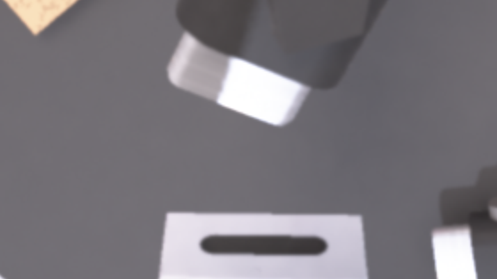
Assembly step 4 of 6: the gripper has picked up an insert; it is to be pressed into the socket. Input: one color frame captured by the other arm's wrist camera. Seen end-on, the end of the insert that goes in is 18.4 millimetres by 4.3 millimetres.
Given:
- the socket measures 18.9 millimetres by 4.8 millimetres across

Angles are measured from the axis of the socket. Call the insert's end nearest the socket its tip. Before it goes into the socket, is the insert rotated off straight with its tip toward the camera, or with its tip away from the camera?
It's rotated with its tip away from the camera.
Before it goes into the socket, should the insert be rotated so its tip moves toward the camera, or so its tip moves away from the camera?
It should be rotated so its tip moves toward the camera.
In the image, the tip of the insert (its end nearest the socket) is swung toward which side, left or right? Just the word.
left
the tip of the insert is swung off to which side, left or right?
left
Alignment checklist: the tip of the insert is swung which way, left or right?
left
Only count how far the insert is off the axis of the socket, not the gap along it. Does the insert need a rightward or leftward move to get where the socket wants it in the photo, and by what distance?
Rightward, 4.9 mm
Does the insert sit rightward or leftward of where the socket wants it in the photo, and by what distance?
Leftward, 4.9 mm
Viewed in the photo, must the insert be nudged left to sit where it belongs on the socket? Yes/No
No
